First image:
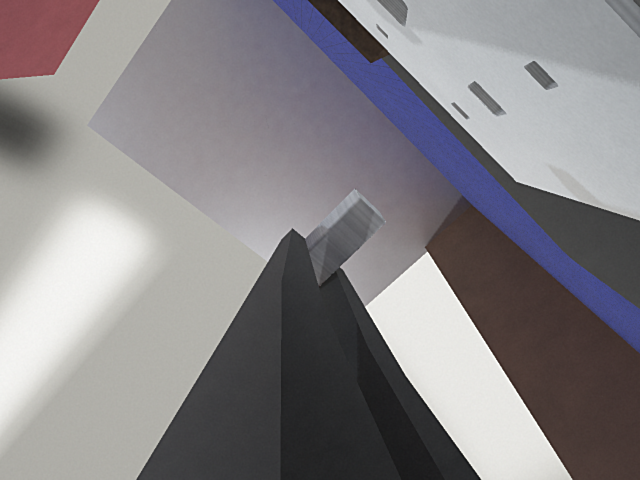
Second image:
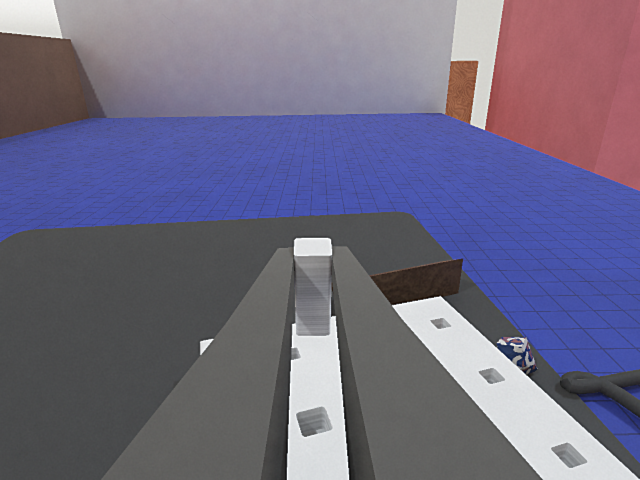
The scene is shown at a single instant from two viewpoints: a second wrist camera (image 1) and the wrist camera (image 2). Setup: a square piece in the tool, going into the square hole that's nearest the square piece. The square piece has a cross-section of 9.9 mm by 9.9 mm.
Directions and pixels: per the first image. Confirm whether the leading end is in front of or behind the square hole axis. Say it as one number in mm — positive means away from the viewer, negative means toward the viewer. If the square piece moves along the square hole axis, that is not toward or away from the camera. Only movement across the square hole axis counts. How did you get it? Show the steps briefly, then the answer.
The first image: leading end at [370, 204], square hole at [485, 99]
The second image: leading end at [313, 324], square hole at [313, 420]
Let g be the gap along the axis, d the offset away from the first image's camera, and s the offset downward in the first image
s ≈ -1.5 mm
In the first image it looks 35.6 mm out along the axis: 0.98 g + 0.21 d = 35.6
In the second image it looks 26.0 mm out along the axis: 0.67 g + 0.7 d - 0.24 s = 26.0
Solving: g = 35.8 mm, d = 2.3 mm
Answer: 2.3

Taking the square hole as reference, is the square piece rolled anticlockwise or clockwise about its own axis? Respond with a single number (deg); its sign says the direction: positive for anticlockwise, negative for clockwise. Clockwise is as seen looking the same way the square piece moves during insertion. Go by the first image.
-15

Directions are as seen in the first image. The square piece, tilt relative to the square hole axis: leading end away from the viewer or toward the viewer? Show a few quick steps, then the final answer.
If it were straight, the square piece would be seen about 98° from end-on
It's seen about 94° from end-on
Its tail end leans 98 - 94 = 4° toward the viewer, so its leading end points away from the viewer
Answer: away

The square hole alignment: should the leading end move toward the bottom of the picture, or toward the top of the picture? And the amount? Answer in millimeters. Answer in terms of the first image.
down, 1.5 mm

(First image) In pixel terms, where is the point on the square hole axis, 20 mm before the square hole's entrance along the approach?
[420, 163]

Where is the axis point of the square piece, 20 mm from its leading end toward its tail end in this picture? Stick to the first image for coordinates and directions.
[317, 257]

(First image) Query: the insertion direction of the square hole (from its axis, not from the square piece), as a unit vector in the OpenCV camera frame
[0.68, -0.68, -0.29]

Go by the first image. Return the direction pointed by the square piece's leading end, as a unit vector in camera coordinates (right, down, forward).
[0.69, -0.69, -0.23]

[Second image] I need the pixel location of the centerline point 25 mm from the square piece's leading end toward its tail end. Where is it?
[312, 250]

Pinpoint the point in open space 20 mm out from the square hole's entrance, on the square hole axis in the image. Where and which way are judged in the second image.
[312, 373]

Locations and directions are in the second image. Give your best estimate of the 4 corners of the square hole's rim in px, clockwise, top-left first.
[295, 412], [324, 405], [333, 429], [302, 437]

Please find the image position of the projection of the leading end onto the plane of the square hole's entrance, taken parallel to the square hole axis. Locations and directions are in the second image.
[315, 414]

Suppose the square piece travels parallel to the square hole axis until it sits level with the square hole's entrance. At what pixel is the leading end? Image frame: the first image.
[479, 97]

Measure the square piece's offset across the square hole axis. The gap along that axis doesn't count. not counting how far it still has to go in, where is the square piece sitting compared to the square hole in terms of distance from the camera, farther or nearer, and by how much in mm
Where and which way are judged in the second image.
farther, 2.7 mm

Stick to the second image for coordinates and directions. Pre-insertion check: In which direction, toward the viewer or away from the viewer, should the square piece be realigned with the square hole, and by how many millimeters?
Toward the viewer, 2.7 mm
